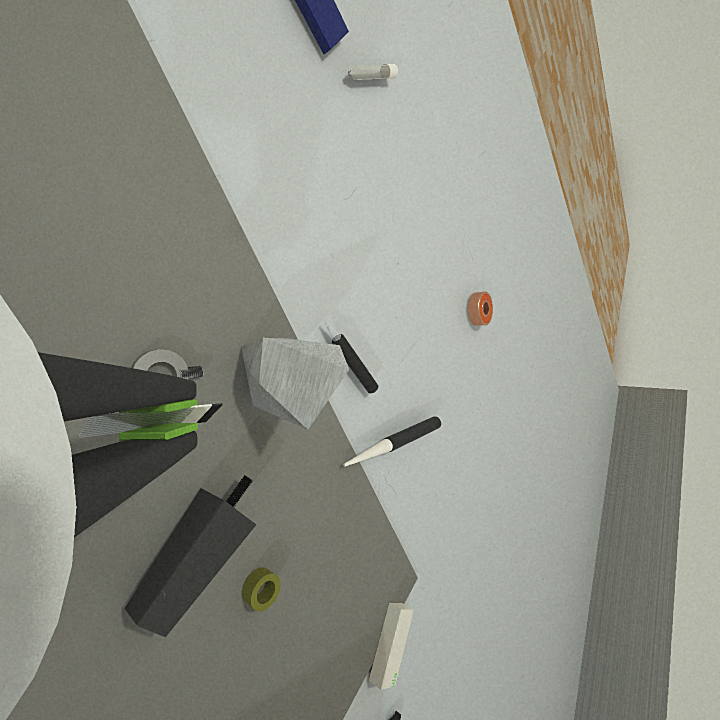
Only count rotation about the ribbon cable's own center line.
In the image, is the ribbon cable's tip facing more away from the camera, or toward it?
away
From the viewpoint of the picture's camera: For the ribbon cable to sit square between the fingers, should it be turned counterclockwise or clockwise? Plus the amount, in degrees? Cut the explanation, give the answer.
30° clockwise
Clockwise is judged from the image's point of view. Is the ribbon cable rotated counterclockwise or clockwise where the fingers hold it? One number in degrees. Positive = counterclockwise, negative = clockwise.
30
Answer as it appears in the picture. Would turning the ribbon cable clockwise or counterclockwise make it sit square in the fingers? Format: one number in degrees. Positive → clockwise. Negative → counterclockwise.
30
